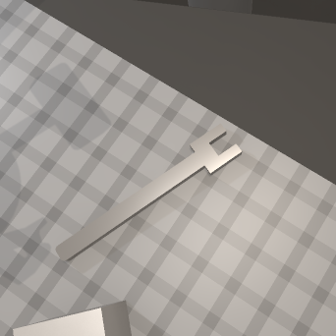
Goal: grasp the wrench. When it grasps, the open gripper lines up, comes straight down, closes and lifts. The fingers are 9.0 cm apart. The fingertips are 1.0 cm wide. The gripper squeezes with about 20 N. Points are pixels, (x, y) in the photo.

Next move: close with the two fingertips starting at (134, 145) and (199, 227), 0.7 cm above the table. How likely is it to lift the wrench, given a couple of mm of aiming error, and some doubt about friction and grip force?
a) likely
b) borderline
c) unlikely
b
